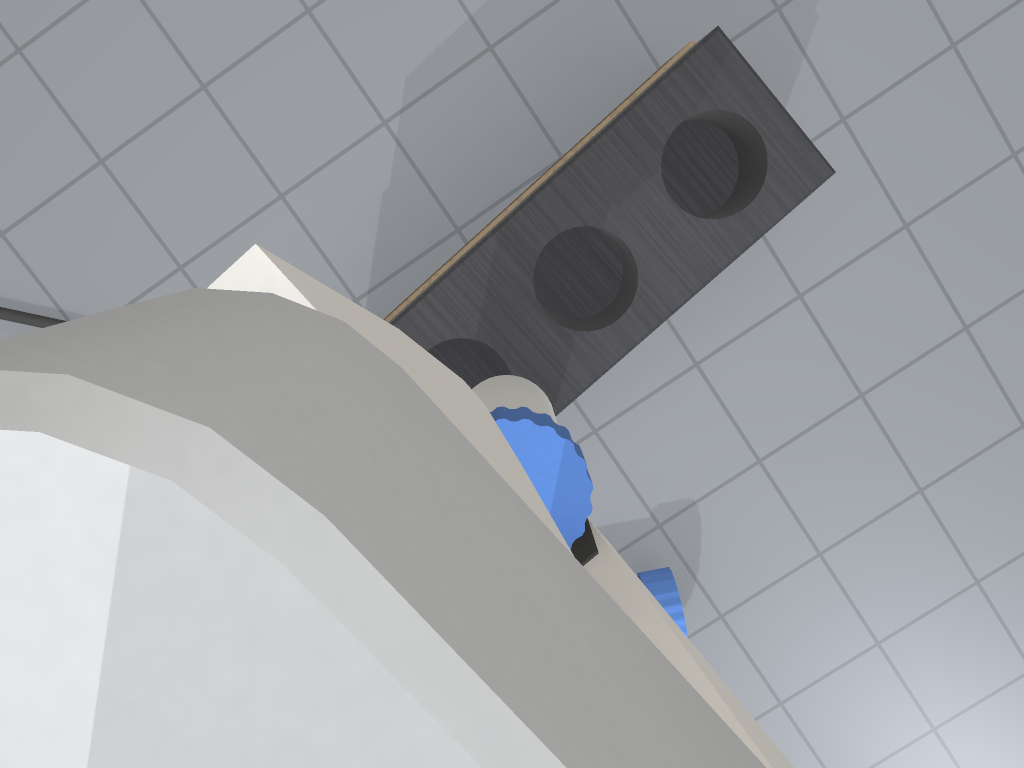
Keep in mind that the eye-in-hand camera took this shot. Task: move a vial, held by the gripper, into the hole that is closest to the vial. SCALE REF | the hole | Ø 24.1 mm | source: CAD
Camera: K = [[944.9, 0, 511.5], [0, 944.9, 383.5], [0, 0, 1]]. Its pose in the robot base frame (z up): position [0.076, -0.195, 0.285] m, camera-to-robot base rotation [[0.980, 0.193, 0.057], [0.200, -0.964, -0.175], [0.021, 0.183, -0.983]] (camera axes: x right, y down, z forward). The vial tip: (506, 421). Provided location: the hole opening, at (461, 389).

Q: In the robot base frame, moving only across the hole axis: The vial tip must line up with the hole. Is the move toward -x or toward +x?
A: -x

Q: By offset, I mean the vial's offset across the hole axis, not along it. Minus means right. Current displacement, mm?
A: -10.3 mm

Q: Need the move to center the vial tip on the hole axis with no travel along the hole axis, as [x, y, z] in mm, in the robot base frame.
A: [-11.4, 4.1, 0.0]

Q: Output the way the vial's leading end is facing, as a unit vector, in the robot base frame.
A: [0.00, 0.00, -1.00]

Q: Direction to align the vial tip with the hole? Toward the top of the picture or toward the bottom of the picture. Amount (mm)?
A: 6.3 mm up

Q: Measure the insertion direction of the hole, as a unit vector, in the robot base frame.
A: [0.00, 0.00, -1.00]
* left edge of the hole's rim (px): (410, 389)
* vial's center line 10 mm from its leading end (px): (507, 431)
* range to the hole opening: 22.1 cm
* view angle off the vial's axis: 13°
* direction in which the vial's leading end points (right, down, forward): [-0.02, -0.19, 0.98]

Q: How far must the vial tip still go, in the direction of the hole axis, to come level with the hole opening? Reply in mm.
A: Unclear from nearly end-on: probably 1 to 24 mm. A side view would help.
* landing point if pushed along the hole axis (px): (506, 415)
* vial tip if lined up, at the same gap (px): (460, 394)
